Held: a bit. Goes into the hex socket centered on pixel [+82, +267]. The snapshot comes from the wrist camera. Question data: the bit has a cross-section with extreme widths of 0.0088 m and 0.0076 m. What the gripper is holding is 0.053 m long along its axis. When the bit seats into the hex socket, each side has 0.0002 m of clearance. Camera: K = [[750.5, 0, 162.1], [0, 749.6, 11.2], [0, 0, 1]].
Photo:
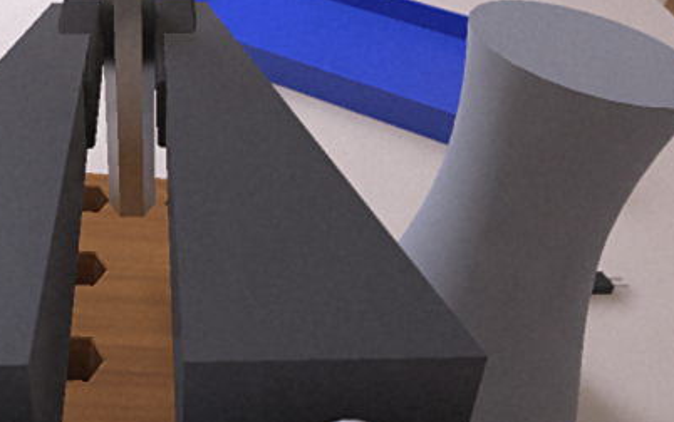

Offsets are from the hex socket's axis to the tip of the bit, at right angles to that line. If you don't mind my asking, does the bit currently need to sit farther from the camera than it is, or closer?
closer
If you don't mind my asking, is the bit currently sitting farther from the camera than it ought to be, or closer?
farther
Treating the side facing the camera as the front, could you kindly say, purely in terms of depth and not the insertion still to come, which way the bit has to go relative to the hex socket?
Toward the front
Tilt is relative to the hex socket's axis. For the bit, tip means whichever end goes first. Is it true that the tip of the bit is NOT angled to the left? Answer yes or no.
yes
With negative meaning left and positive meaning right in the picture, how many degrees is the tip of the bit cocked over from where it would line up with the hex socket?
7°
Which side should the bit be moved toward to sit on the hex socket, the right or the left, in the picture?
left
